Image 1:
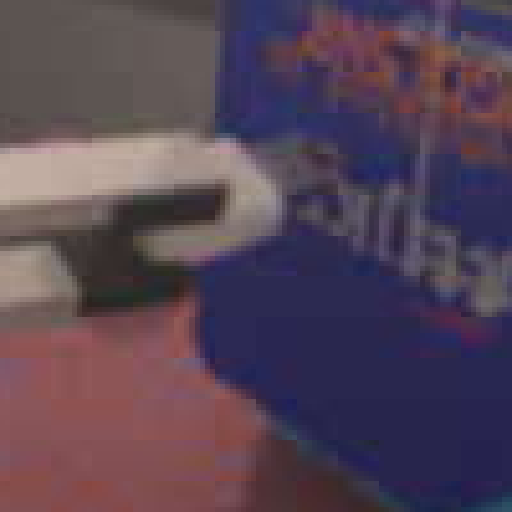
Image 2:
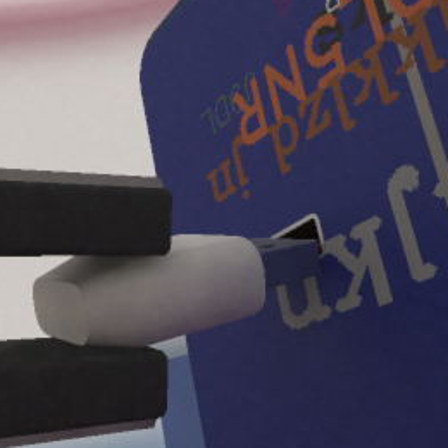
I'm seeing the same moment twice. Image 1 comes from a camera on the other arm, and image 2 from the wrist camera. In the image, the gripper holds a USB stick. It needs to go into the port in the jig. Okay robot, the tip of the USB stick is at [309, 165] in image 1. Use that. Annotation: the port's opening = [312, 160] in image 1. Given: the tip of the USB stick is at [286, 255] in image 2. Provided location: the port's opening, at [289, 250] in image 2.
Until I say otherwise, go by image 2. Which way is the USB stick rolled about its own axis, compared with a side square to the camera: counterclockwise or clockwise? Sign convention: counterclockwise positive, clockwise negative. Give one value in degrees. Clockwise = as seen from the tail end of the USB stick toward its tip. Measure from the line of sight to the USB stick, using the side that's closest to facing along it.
-12

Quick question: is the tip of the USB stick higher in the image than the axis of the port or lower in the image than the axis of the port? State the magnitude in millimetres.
lower, 0.6 mm

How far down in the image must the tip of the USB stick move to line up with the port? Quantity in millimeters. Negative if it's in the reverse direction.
-0.6

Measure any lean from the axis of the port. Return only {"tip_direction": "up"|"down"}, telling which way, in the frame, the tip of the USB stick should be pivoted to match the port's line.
{"tip_direction": "down"}

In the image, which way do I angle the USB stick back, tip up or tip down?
Tip down

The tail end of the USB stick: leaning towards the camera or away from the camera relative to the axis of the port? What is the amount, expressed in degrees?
towards, 4°

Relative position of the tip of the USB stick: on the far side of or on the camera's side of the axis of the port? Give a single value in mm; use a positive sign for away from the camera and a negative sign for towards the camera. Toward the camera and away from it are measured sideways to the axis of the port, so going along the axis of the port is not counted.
-0.6

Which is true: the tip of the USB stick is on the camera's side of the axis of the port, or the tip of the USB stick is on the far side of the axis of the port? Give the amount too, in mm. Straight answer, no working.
camera's side, 0.6 mm

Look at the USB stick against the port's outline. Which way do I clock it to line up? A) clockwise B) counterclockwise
B
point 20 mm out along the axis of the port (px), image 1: [214, 171]
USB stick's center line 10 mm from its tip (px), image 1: [261, 182]
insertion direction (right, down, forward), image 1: [0.81, -0.01, 0.59]
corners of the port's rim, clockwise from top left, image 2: [258, 248], [314, 216], [323, 252], [265, 281]
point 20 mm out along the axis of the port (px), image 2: [161, 250]
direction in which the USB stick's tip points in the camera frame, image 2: [0.82, -0.16, 0.54]
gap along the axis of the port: 0.9 mm
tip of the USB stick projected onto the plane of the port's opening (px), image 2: [292, 255]
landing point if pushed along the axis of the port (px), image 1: [313, 165]

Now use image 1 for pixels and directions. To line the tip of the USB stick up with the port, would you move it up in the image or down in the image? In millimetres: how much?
up, 0.8 mm

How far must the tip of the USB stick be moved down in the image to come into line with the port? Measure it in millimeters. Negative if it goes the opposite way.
-0.8
